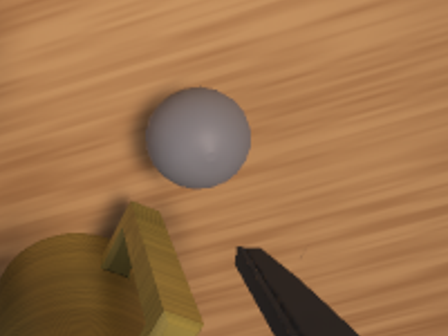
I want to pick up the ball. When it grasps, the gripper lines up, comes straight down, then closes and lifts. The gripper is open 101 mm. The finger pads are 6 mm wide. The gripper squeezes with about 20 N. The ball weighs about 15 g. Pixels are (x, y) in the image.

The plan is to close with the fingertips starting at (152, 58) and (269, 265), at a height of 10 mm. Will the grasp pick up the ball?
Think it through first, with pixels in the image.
Way in: clear.
The fingers overlap it by 27 mm from their tips.
Width at the pads: 36 mm
Once gripped, the pads press on it head-on.
Weight: about 15 g
Center of mass: (197, 138), 1 mm horizontally from the middle of where it's gripped
The pads can hold that.
Answer: Yes
